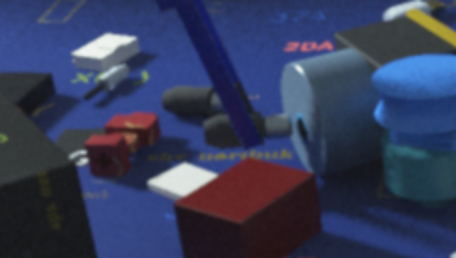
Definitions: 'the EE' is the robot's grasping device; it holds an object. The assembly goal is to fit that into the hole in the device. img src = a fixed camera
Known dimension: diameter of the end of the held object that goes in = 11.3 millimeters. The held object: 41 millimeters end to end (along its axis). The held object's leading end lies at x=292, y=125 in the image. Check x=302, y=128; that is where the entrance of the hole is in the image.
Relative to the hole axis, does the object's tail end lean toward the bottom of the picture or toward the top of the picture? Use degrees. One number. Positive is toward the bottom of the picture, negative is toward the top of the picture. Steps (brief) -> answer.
Tip at x=292, y=125
30 mm back along its center line: x=228, y=131
If it were straight, that would be at x=232, y=141
The difference has a component of 10.9 px toward the top of the picture
At about 2.16 px/mm, that's 10.9 / 2.16 = 5.0 mm
Its tail end leans asin(5.0 / 30) = 10° that way, so its tip points toward the bottom of the picture
So: -10
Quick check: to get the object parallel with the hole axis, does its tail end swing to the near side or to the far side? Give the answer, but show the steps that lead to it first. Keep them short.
If it were straight, the object would be seen about 73° from end-on
It's seen about 90° from end-on
Its tail end leans 90 - 73 = 17° to the far side, so its tip points to the near side
So: near side
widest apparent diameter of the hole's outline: 26 px
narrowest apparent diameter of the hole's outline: 8 px
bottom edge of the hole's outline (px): x=305, y=141
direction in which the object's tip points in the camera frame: [0.99, -0.10, 0.09]
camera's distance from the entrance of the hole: 60.7 cm
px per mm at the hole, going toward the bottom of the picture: 2.2
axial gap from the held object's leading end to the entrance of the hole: 2.6 mm
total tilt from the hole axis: 19 degrees
